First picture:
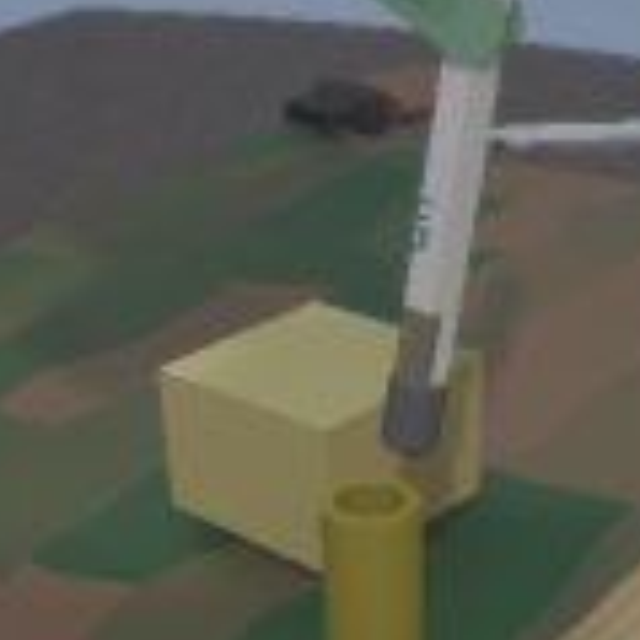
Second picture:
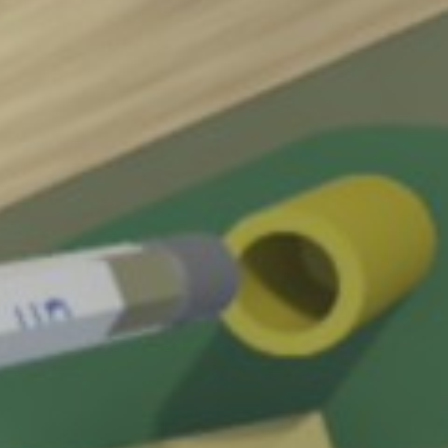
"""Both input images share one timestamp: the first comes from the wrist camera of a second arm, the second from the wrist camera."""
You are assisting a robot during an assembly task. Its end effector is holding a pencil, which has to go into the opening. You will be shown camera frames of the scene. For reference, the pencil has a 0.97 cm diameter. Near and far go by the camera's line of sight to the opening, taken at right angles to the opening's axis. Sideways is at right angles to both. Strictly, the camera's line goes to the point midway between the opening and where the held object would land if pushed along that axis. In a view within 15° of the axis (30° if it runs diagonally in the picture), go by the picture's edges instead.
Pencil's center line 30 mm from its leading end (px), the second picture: (52, 304)
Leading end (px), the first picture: (407, 446)
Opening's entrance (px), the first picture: (370, 500)
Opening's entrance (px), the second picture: (285, 282)

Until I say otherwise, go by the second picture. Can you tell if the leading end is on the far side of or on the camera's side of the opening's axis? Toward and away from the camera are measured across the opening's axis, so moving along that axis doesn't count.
Far side
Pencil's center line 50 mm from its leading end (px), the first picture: (457, 149)

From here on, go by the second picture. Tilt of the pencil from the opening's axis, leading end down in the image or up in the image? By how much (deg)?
Down, 7 degrees

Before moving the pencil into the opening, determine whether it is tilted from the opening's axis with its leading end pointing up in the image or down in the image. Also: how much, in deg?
Down, 7 degrees
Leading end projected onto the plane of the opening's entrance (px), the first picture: (408, 495)

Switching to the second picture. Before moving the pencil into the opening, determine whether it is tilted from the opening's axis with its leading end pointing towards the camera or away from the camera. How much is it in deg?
Towards, 7 degrees

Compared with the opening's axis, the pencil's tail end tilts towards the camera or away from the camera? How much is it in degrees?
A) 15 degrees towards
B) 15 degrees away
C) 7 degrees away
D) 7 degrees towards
C
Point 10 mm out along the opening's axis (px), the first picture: (368, 446)
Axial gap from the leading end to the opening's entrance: 9.2 mm
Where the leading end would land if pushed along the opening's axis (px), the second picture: (230, 262)
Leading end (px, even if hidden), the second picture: (203, 274)

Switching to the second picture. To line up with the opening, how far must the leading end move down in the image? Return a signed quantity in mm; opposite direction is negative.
4.9

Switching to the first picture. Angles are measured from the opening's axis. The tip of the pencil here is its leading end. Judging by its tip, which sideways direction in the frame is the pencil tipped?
Left
